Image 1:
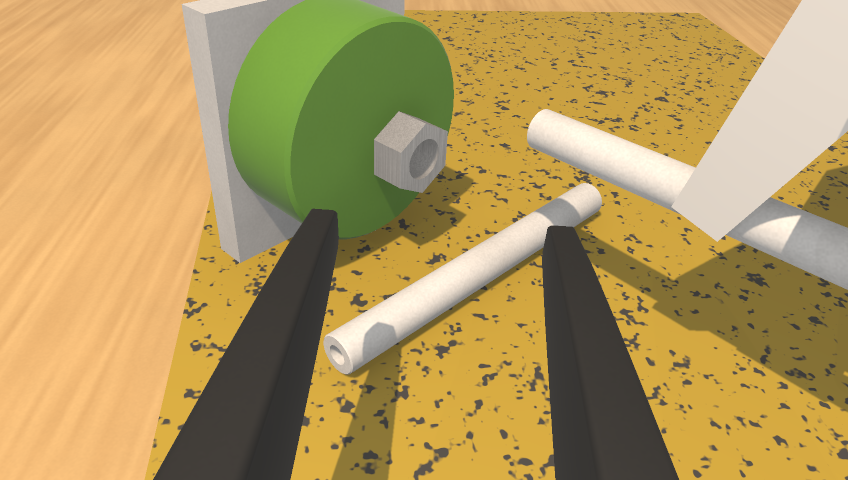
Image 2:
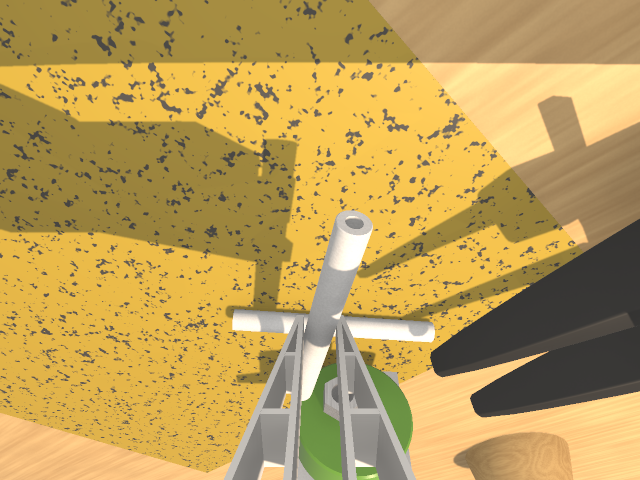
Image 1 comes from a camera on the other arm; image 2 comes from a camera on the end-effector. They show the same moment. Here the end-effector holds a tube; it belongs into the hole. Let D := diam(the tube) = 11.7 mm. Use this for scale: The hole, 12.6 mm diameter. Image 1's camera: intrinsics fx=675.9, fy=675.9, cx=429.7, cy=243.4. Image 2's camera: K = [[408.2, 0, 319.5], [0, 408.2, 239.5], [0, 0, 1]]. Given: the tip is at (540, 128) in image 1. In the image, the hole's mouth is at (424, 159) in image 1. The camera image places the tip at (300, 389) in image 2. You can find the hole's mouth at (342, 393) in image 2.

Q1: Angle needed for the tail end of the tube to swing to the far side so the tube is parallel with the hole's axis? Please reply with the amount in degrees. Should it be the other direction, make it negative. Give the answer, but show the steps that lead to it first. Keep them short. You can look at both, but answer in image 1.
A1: Tip at (540, 128)
50 mm back along its center line: (698, 195)
If it were straight, that would be at (706, 196)
The difference has a component of 6.0 px to the near side
At about 1.03 px/mm, that's 6.0 / 1.03 = 5.8 mm
Its tail end leans asin(5.8 / 50) = 7° that way, so its tip points to the far side
So: 7

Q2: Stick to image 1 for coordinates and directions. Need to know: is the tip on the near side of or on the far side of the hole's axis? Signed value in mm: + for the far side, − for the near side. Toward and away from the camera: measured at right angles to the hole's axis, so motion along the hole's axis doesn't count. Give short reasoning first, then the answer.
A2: Image 1: tip at (540, 128), hole at (424, 159)
Image 2: tip at (300, 389), hole at (342, 393)
Let g be the gap along the axis, d the offset away from image 1's camera, and s the offset downward in image 1
s ≈ -21.6 mm
In image 1 it looks 26.2 mm out along the axis: 0.82 g + 0.58 d + 0.04 s = 26.2
In image 2 it looks -20.6 mm across the axis (right is positive): -0.95 d + 0.32 s = -20.6
Solving: g = 22.8 mm, d = 14.4 mm
So: 14.4
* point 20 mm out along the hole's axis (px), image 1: (477, 185)
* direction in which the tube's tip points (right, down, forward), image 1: [-0.66, -0.43, 0.61]
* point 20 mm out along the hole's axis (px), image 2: (346, 374)
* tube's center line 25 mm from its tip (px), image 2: (308, 365)
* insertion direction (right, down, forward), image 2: [-0.07, 0.74, 0.67]
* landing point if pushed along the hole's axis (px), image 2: (299, 410)
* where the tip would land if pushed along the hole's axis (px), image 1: (478, 103)
